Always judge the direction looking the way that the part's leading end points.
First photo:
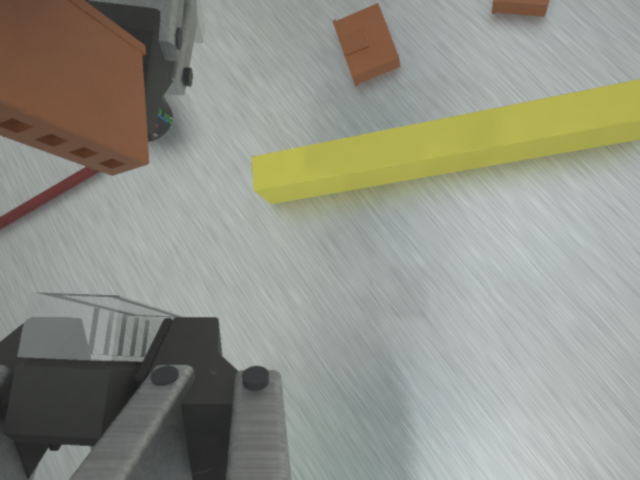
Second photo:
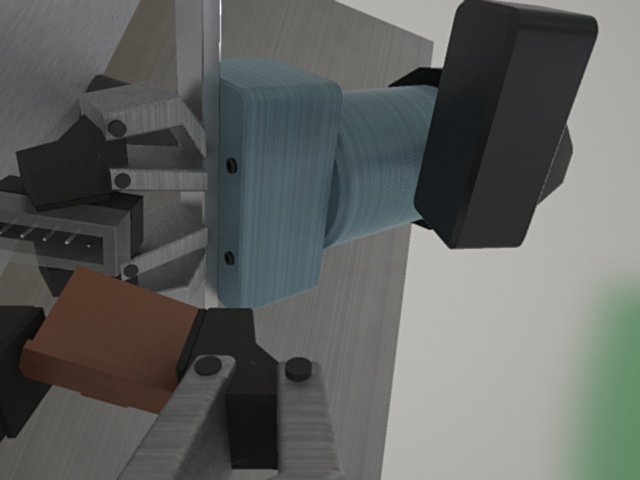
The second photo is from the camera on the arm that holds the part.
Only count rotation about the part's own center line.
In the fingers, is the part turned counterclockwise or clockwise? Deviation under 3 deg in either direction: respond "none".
clockwise
